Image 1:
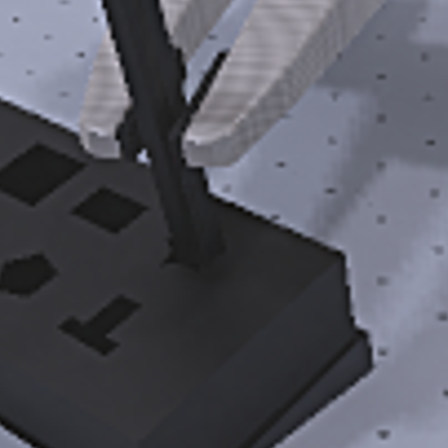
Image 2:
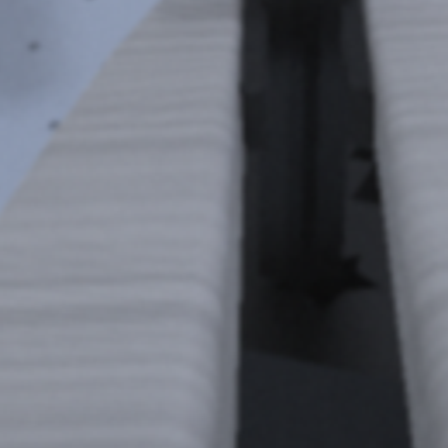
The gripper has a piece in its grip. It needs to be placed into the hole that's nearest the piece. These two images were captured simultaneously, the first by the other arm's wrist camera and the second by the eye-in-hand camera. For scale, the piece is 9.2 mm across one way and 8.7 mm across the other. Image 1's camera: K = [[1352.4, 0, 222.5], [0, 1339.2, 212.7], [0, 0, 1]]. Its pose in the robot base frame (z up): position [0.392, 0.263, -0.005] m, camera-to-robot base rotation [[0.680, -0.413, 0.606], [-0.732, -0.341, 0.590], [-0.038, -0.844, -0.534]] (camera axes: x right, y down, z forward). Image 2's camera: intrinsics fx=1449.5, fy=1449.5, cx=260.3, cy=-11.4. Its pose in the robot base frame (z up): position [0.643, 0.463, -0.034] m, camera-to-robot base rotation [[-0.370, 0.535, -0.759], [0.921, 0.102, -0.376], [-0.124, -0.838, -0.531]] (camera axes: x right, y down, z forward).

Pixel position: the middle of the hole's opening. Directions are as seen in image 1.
[190, 250]
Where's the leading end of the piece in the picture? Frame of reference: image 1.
[201, 253]
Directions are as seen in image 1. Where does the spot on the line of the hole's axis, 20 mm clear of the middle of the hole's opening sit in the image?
[171, 167]
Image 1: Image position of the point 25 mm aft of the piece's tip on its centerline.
[170, 144]
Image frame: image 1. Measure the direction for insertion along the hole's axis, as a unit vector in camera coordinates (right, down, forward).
[0.16, 0.76, 0.63]
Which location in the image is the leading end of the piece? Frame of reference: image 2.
[301, 268]
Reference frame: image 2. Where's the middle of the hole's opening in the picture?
[325, 276]
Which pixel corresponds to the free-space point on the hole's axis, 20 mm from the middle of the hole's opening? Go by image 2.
[318, 114]
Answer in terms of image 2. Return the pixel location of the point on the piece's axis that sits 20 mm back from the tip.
[304, 109]
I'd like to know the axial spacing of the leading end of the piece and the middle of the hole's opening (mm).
0.5
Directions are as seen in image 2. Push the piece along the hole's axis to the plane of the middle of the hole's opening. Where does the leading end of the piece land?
[301, 272]
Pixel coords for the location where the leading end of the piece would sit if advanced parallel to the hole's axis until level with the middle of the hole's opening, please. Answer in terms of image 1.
[201, 255]
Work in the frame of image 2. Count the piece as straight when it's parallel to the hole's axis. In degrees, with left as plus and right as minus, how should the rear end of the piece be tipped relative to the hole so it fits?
+3°
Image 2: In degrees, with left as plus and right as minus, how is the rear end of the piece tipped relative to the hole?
-3°
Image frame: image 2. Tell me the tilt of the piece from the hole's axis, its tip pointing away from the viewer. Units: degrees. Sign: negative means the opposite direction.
2
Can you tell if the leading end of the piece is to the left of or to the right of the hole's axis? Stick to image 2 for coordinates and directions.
left
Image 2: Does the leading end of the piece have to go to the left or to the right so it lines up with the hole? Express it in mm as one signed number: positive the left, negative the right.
-2.6
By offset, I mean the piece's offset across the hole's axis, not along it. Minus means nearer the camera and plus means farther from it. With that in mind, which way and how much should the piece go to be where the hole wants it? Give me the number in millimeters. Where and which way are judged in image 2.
-1.1 mm
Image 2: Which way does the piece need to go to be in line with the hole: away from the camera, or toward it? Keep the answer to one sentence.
It needs to go toward the camera.
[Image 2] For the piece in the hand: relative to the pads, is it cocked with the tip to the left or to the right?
left
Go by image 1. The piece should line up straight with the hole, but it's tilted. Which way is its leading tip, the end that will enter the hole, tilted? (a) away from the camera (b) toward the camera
b
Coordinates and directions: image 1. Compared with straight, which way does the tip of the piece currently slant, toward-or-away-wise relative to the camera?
Toward the camera
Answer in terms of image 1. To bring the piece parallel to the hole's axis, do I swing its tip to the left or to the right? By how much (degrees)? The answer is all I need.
2° left
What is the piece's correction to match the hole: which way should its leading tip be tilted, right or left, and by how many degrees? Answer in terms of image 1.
Left, 2 degrees
